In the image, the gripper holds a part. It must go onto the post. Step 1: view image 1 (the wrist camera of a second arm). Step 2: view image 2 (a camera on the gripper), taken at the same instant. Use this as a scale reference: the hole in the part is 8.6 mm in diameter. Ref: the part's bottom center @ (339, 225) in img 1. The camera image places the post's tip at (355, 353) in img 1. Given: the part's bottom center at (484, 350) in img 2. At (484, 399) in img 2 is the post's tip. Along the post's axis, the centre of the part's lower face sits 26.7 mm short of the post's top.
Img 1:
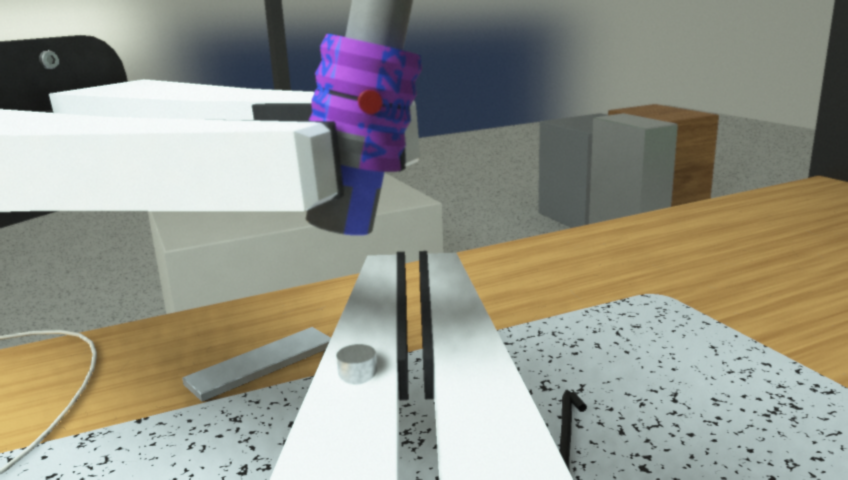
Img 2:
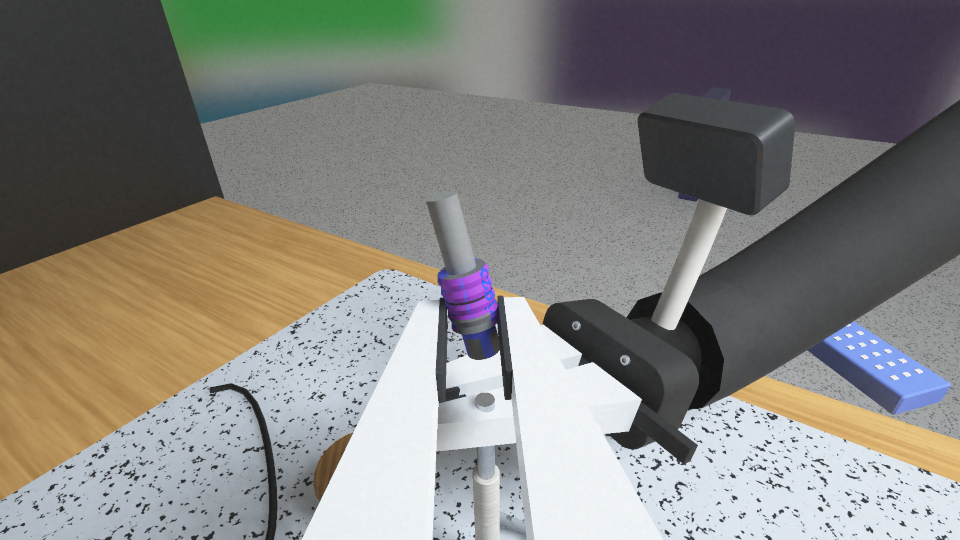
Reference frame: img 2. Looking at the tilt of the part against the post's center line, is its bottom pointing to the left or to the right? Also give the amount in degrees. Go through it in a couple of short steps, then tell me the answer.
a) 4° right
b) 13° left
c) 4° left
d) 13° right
Bottom at (484, 350)
50 mm back along its center line: (448, 223)
If it were straight, that would be at (482, 228)
The difference has a component of 34.4 px to the left
At about 3.11 px/mm, that's 34.4 / 3.11 = 11.1 mm
Its rear end leans asin(11.1 / 50) = 13° that way, so its bottom points to the right
Final answer: d

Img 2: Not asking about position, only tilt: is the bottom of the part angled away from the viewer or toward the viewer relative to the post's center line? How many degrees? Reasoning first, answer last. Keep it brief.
If it were straight, the part would be seen about 50° from end-on
It's seen about 60° from end-on
Its rear end leans 60 - 50 = 10° away from the viewer, so its bottom points toward the viewer
Final answer: 10° toward

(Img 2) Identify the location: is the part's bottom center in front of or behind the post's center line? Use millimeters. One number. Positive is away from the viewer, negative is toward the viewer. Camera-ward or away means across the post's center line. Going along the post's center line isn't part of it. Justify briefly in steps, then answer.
Img 2: bottom at (484, 350), post at (484, 399)
Img 1: bottom at (339, 225), post at (355, 353)
Let g be the gap along the axis, d the offset away from img 2's camera, and s the offset to the right in img 2
s ≈ 0.1 mm
In img 2 it looks 17.5 mm out along the axis: 0.7 g + 0.72 d = 17.5
In img 1 it looks 23.9 mm out along the axis: 0.88 g - 0.3 d - 0.37 s = 23.9
Solving: g = 26.7 mm, d = -1.6 mm
Final answer: -1.6
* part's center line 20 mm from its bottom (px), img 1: (359, 120)
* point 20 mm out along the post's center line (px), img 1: (348, 260)
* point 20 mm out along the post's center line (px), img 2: (484, 361)
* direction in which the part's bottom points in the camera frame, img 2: [0.24, 0.89, 0.38]
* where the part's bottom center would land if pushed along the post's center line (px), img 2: (485, 402)
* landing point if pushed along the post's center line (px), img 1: (349, 352)

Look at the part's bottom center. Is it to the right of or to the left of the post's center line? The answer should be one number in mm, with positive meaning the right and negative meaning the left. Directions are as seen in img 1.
-1.2

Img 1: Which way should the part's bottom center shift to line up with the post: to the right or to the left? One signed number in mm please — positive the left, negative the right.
-1.2
